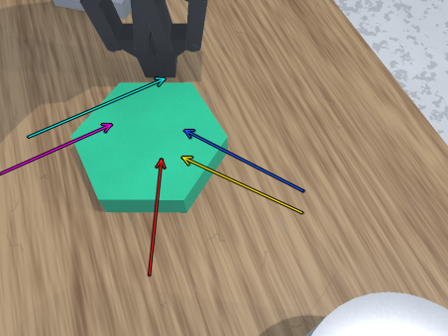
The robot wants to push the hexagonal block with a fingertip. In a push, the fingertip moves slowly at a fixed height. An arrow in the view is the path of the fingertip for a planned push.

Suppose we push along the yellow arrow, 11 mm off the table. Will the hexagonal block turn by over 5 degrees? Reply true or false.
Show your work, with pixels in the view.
The push goes from [302, 212] to [183, 157].
In the view, it goes mostly left.
The center of mass is at [151, 144]. Projected to the push's height, it's at [150, 140].
The push's line passes through the center of mass.
Pushing left, through the center of mass, slides it with almost no turn.
Answer: false
